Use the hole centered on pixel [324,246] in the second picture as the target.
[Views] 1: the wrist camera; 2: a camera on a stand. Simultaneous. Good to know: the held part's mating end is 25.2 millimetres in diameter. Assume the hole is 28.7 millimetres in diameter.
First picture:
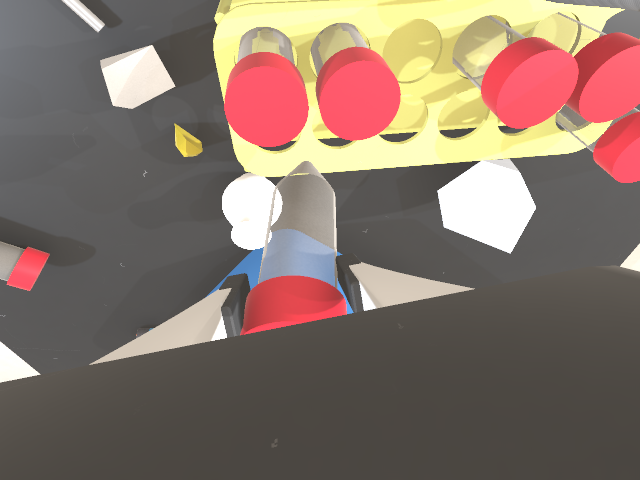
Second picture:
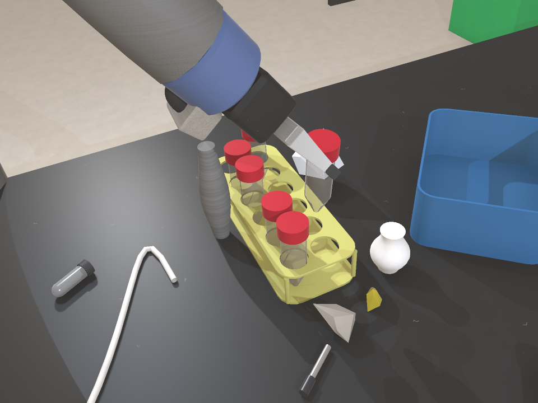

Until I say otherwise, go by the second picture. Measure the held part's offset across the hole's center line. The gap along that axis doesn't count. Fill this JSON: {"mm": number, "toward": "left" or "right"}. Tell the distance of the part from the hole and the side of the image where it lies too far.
{"mm": 8.4, "toward": "left"}

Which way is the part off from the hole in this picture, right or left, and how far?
Left, 8.4 mm

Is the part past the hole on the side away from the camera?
Yes

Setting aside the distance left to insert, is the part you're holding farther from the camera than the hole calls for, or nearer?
Farther

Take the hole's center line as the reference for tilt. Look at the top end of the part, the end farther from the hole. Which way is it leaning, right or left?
Right

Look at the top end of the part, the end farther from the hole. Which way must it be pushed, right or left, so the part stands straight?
Left

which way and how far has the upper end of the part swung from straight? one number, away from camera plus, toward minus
-6°
